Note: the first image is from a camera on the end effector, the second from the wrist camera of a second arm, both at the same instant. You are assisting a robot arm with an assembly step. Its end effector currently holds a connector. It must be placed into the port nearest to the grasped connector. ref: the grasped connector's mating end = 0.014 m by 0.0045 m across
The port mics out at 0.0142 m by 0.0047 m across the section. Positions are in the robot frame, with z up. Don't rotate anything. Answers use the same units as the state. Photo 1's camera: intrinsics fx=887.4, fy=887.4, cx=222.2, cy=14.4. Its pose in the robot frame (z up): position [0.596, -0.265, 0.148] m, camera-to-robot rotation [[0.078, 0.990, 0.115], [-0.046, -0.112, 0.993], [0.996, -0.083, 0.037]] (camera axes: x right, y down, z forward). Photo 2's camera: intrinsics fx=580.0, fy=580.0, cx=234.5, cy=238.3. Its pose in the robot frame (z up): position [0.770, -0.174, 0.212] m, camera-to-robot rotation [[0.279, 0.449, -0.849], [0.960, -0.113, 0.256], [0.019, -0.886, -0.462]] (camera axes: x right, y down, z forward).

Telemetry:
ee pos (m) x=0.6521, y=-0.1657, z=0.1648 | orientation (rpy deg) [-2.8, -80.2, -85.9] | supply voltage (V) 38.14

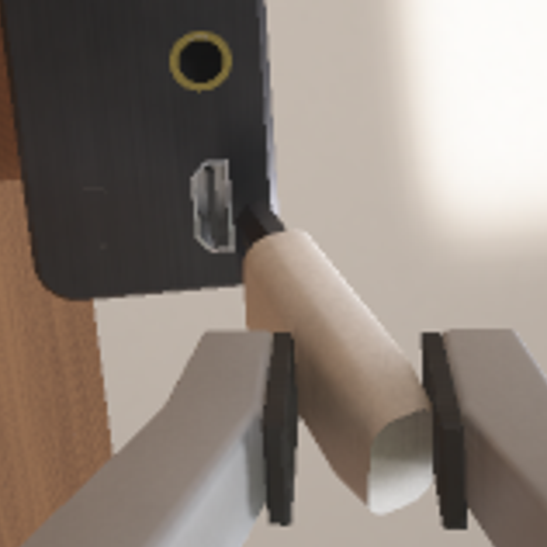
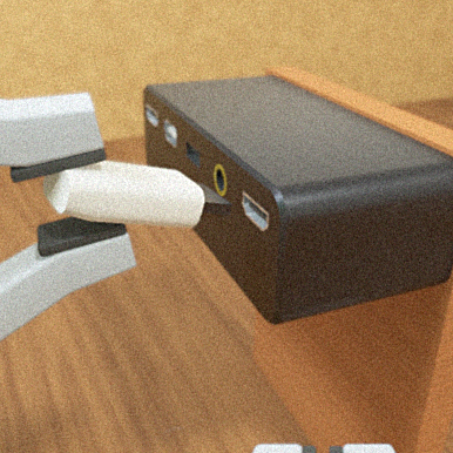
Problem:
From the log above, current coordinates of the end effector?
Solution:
x=0.6521, y=-0.1657, z=0.1648
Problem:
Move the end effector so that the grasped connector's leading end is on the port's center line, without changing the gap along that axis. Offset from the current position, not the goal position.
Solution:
x=-0.0006, y=-0.0001, z=-0.0049
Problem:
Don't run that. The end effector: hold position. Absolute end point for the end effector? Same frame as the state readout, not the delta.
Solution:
x=0.6521, y=-0.1657, z=0.1648
